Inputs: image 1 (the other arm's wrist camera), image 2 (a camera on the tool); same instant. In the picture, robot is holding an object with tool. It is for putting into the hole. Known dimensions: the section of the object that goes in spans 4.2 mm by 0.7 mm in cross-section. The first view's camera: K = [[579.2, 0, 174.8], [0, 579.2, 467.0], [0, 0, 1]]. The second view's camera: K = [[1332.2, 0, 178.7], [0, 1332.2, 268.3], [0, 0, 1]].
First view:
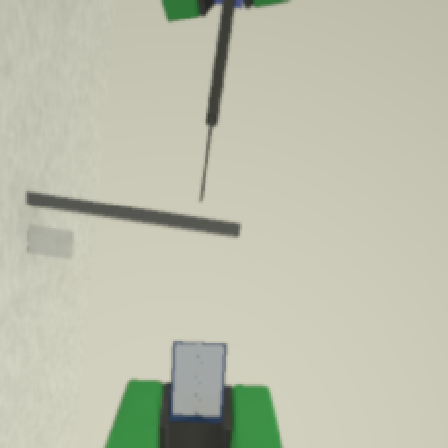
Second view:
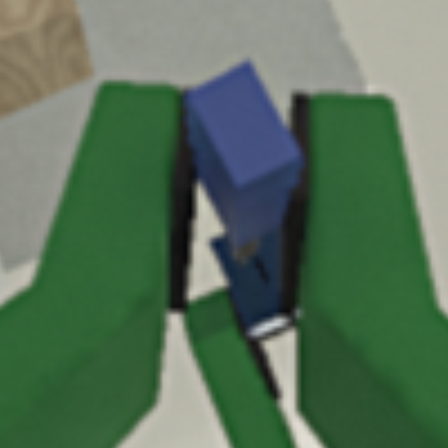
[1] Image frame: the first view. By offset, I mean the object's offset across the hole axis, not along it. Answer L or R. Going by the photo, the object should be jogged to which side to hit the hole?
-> R
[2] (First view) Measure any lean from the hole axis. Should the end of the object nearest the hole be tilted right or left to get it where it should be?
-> right
